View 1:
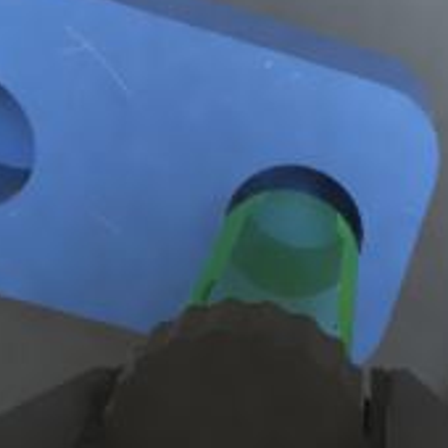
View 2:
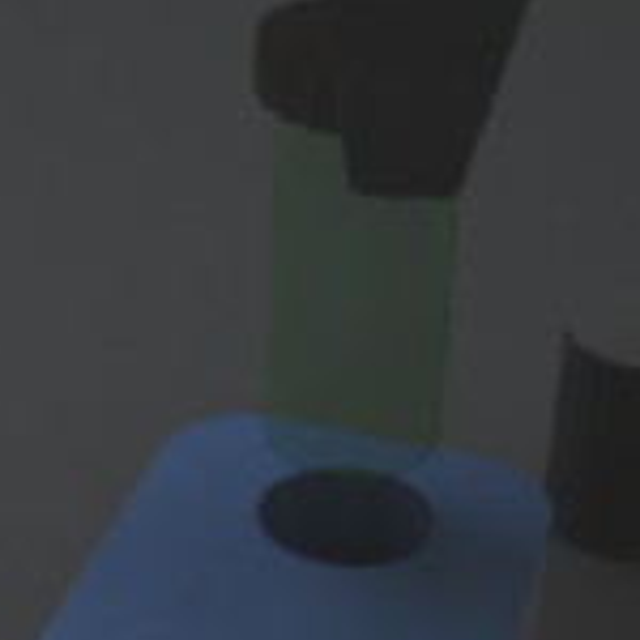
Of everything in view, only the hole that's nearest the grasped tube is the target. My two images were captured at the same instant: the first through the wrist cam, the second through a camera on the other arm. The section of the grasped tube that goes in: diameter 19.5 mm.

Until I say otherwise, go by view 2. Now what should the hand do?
It's lined up and straight, so push it straight in.
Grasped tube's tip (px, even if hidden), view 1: (287, 256)
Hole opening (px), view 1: (293, 233)
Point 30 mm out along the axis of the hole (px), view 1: (269, 321)
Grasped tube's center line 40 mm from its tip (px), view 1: (248, 406)
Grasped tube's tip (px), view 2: (350, 438)
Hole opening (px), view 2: (347, 515)
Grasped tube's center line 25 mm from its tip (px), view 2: (364, 235)
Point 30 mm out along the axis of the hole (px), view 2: (363, 279)
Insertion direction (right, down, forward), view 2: [0.00, 0.81, 0.59]
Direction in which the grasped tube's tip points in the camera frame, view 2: [0.00, 0.81, 0.58]
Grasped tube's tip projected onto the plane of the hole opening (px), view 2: (344, 514)
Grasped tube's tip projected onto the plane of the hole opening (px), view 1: (294, 231)

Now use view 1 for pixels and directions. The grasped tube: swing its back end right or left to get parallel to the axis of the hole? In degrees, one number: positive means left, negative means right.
0

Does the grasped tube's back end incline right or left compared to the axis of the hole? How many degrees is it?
0°
